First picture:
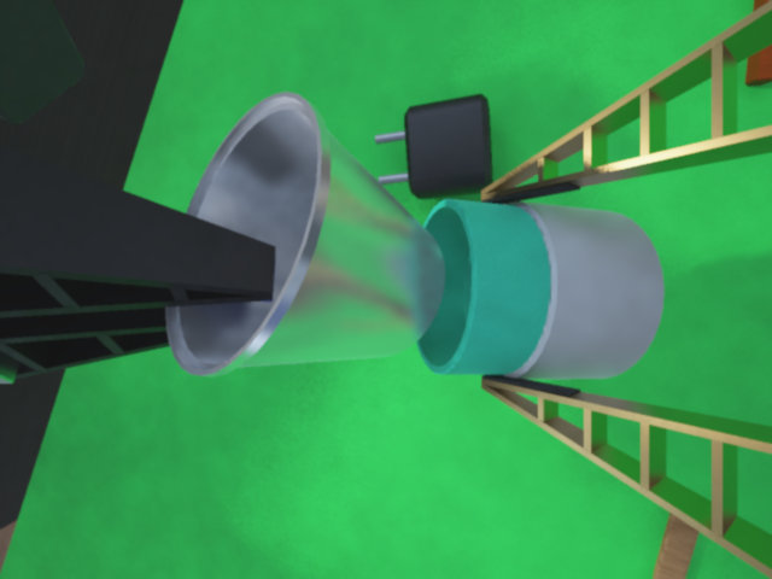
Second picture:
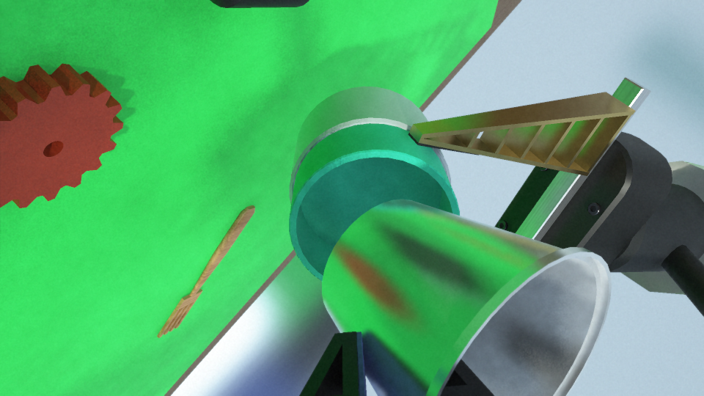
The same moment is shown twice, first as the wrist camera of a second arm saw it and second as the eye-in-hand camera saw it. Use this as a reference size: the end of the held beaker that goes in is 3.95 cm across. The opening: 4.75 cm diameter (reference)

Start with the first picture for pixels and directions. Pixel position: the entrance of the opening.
(436, 286)

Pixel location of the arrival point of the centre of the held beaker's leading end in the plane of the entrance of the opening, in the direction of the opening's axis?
(438, 291)

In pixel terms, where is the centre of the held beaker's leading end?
(388, 288)

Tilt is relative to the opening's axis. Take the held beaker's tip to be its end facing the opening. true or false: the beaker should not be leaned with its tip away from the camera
true

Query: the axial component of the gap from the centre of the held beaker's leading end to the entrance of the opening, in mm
15.4

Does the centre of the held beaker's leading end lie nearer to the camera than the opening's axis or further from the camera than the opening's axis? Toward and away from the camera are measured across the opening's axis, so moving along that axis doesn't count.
nearer

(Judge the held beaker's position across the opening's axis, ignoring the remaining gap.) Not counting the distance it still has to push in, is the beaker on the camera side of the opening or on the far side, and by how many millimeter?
On the camera side, 1.6 mm.

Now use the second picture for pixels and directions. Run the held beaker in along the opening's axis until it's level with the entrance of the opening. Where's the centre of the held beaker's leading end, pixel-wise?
(377, 233)

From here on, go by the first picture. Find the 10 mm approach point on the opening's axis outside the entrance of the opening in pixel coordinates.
(404, 284)

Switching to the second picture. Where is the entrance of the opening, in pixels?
(374, 228)

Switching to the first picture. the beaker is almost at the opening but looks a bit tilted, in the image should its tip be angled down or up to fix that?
its tip should be angled up.

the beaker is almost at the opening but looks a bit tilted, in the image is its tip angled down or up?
its tip is angled down.

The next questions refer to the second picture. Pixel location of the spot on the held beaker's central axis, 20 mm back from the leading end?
(431, 303)

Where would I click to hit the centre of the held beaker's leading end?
(381, 264)

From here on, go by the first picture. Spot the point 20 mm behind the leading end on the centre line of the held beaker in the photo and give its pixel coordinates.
(335, 268)

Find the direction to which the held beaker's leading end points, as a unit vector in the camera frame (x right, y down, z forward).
[0.68, 0.25, 0.69]

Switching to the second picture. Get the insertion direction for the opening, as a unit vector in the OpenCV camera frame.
[-0.04, -0.48, 0.87]

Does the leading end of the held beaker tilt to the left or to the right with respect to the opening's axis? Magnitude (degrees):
33° left

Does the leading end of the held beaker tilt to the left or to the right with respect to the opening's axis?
left

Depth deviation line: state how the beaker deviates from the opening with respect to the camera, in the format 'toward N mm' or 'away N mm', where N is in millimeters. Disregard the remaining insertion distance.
away 1.9 mm
